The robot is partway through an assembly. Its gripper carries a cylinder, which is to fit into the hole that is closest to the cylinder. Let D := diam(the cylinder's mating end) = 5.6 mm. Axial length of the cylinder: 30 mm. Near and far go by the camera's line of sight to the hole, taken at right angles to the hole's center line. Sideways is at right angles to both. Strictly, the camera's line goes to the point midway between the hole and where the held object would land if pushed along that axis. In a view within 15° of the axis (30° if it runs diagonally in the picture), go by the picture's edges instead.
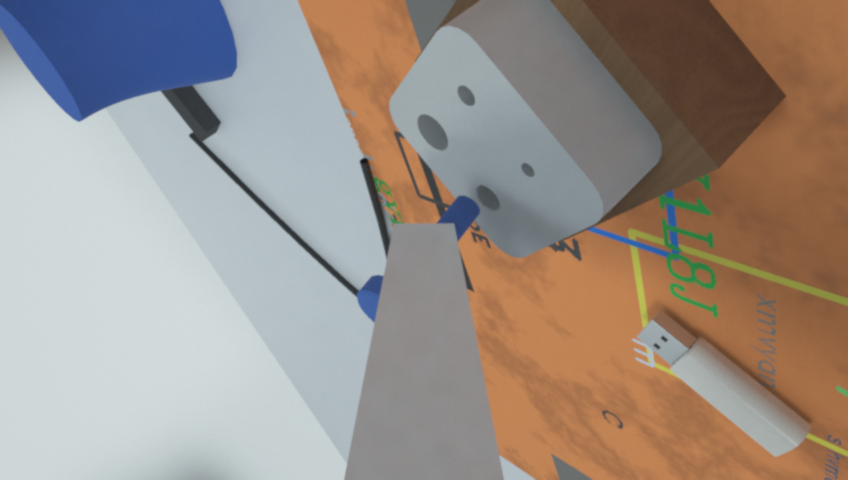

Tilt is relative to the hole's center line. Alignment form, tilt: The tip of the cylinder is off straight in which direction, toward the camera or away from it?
The tip is off straight by 4° away from the camera.
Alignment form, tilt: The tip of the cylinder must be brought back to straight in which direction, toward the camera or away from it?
The tip must be brought back 4° toward the camera.
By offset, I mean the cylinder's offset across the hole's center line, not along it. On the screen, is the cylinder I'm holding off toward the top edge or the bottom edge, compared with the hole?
top
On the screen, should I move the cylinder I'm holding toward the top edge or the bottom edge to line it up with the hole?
bottom
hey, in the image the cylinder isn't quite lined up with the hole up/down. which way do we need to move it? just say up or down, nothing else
down
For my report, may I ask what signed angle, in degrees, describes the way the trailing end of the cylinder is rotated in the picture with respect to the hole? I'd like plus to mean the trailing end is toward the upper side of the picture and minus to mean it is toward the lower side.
-9°
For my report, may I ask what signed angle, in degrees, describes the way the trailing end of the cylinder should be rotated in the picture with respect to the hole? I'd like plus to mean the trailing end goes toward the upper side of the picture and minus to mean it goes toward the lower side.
+9°
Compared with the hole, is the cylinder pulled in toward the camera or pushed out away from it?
Pushed out
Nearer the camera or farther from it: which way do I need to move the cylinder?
Nearer the camera.
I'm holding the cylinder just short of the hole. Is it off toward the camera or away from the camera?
It's off away from the camera.
